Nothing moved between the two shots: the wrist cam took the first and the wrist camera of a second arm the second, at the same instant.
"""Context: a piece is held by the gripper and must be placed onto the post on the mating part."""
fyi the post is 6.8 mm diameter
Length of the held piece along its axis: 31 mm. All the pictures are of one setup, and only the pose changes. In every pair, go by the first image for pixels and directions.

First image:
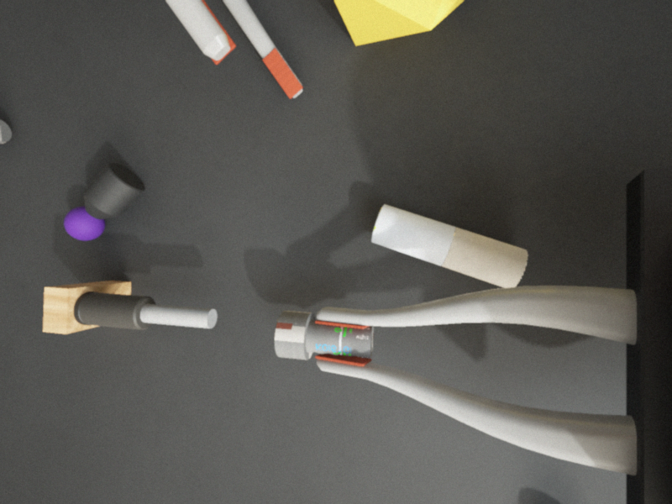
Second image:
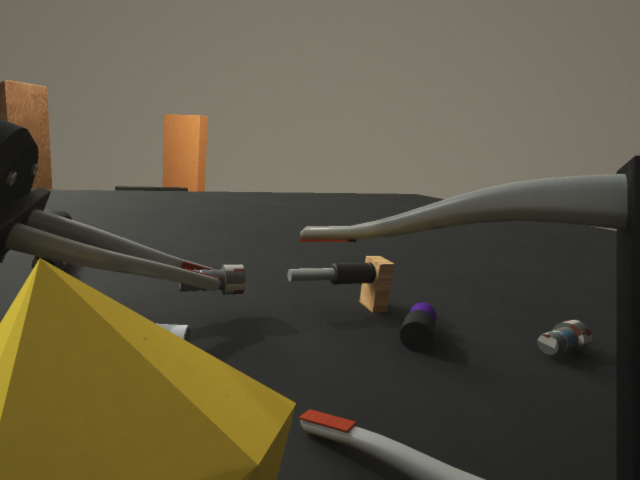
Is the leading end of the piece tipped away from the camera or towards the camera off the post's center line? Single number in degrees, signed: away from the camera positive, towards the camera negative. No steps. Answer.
0
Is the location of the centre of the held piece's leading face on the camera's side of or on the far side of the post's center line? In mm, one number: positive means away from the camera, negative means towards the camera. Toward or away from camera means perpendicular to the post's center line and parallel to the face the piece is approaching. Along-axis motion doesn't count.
3.5
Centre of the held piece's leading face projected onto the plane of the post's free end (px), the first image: (215, 327)

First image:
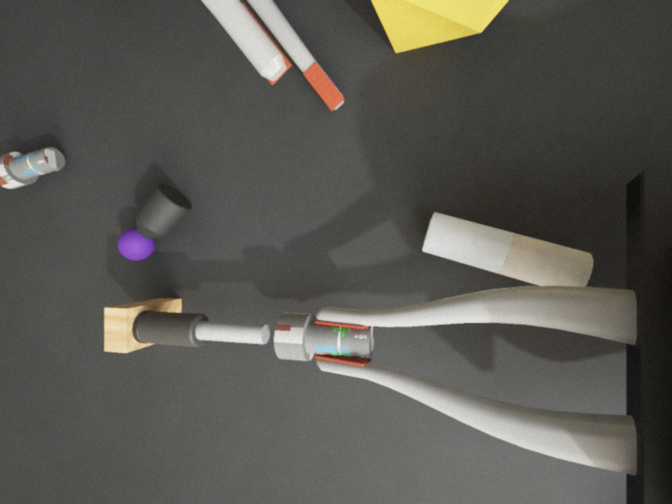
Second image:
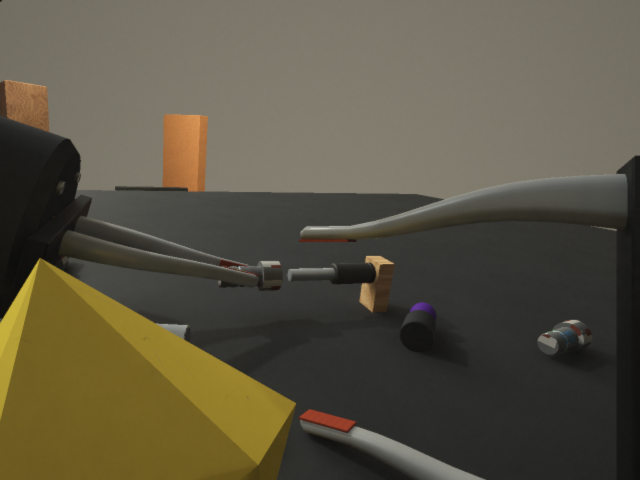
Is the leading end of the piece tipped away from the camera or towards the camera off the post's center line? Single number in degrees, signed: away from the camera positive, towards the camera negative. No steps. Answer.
0
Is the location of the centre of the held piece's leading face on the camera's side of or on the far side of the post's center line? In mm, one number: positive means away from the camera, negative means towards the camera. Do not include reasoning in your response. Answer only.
0.0
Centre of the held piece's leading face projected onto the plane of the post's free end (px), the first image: (265, 334)
